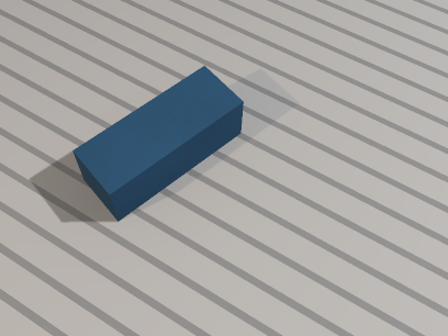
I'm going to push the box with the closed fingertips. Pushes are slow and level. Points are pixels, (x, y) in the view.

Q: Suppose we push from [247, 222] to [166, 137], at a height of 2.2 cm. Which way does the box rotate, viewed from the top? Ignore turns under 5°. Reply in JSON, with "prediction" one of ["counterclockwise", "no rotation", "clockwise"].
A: {"prediction": "no rotation"}
